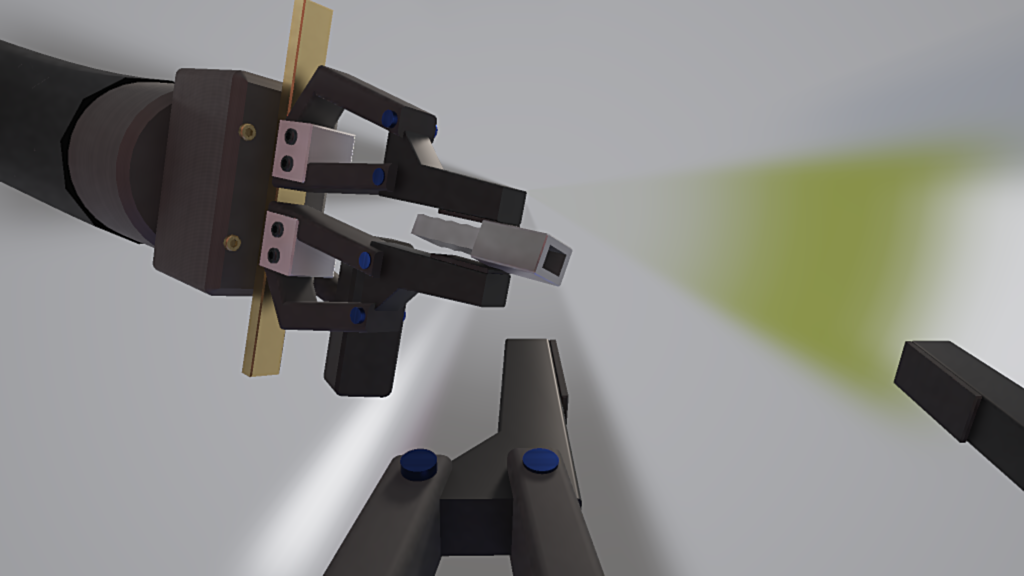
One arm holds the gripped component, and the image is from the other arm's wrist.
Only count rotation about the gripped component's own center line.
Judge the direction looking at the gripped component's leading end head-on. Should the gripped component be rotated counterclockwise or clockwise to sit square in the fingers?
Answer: Counterclockwise
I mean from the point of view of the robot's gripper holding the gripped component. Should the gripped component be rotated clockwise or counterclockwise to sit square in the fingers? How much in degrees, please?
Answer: Clockwise, 14 degrees
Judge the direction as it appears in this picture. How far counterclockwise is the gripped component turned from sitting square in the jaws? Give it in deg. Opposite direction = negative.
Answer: -14
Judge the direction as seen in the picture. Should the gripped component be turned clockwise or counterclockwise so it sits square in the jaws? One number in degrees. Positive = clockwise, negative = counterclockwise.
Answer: -14
